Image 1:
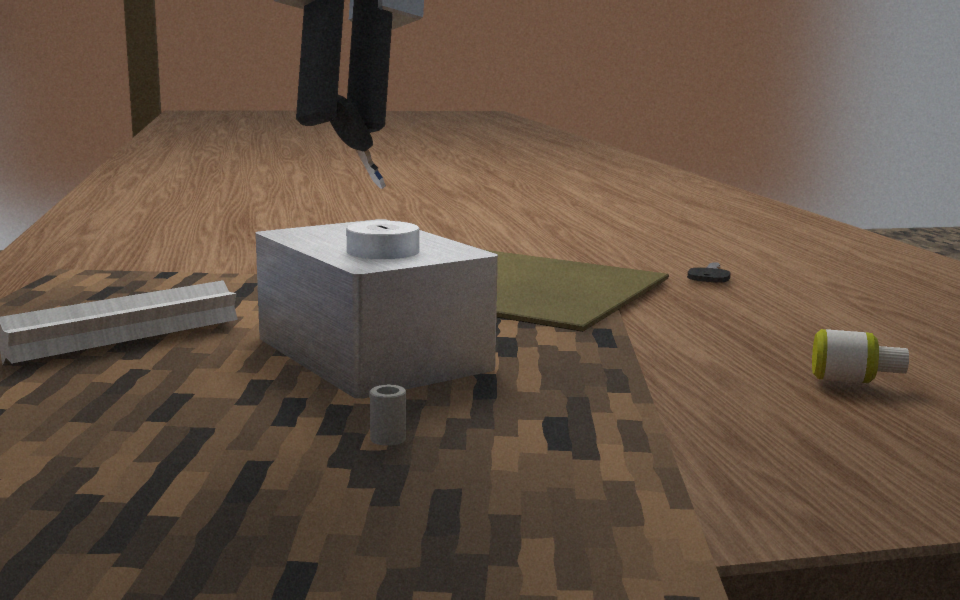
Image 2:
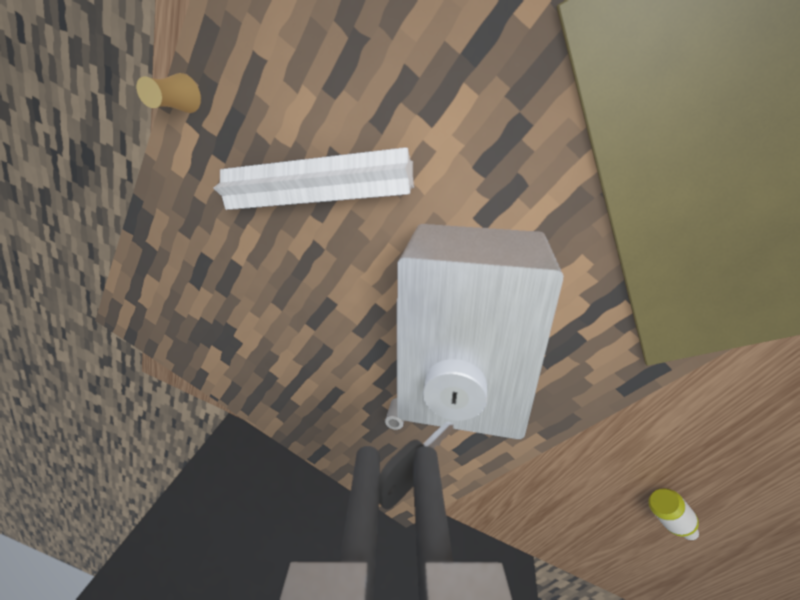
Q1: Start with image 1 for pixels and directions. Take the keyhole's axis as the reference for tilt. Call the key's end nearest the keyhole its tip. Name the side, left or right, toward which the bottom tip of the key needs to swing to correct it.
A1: left
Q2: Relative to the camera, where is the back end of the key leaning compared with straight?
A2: Toward the camera
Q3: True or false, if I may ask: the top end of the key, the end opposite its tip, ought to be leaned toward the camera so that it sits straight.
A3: False
